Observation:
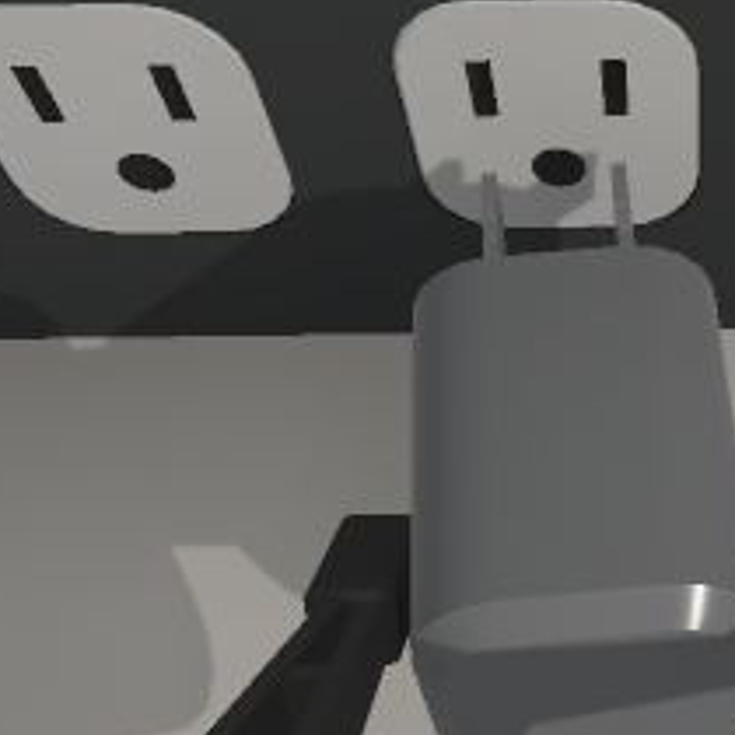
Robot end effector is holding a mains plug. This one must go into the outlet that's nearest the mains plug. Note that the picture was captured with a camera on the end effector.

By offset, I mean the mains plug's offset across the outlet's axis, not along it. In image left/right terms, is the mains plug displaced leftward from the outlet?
No
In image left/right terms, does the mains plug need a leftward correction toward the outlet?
Yes
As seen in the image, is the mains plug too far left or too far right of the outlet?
Too far right
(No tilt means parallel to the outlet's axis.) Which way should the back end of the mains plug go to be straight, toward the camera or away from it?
Away from the camera, by 8°.
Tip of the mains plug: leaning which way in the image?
Left
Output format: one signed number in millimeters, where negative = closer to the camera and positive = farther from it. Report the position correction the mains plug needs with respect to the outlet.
-8.8
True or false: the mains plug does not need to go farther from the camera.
True
